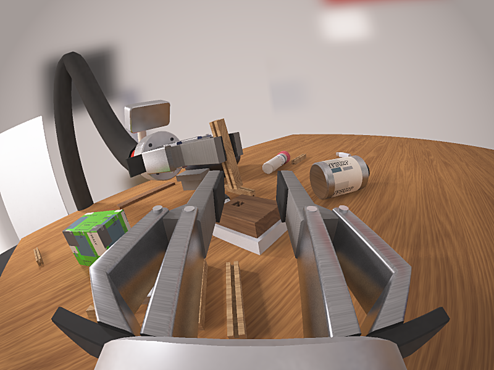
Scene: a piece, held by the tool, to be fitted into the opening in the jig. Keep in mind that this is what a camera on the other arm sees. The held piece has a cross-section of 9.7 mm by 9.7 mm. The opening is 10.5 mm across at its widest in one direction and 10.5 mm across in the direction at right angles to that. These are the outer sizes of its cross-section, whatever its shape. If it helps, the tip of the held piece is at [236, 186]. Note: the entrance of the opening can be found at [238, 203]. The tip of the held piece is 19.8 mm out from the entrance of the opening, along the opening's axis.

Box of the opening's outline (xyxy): [231, 200, 245, 206]
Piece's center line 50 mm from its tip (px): [221, 138]
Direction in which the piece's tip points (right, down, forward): [0.24, 0.87, 0.44]
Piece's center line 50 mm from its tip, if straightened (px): [227, 136]
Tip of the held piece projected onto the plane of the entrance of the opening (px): [239, 204]
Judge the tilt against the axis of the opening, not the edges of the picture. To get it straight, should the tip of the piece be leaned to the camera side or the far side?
Lean it 5° to the camera side.
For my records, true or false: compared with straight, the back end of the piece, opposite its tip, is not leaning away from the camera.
True
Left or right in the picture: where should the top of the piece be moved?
Right
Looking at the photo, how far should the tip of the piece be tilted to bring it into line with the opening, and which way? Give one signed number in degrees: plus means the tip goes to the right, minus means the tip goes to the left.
-6°
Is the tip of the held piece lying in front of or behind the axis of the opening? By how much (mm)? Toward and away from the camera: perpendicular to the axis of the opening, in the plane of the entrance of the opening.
Can't tell exactly from this view: probably between 7 mm in front and 5 mm behind. A closer look or another angle would help.
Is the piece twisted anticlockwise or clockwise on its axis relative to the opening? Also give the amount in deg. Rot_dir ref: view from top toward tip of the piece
Can't tell exactly from this view: somewhere between 30° clockwise and 18° anticlockwise. A closer look or another angle would help.
